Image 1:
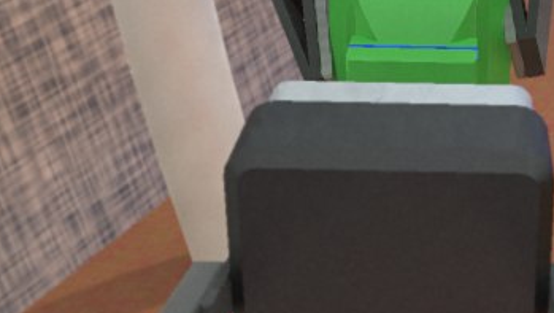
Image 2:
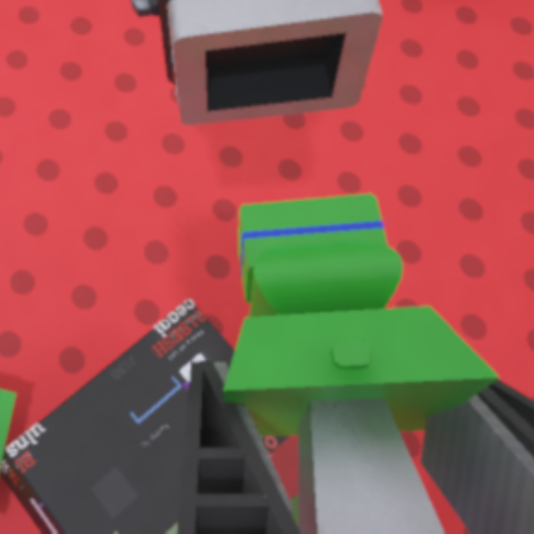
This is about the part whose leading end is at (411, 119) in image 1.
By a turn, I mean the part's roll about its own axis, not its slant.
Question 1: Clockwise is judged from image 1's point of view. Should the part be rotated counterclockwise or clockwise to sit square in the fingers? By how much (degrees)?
Counterclockwise, 12.9°
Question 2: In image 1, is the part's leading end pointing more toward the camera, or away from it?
Toward
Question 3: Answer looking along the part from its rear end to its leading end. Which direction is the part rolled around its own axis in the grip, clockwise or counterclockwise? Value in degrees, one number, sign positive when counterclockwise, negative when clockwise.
12.9
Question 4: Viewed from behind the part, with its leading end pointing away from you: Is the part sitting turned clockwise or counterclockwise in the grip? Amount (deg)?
Counterclockwise, 12.9°
